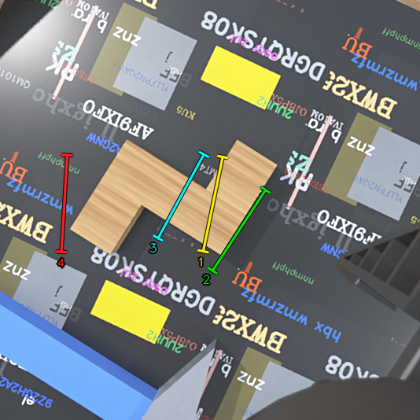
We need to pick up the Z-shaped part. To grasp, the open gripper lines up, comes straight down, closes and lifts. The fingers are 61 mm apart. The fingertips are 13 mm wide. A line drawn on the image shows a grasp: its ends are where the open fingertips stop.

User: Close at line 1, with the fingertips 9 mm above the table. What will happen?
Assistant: A finger hits the Z-shaped part on the way in.
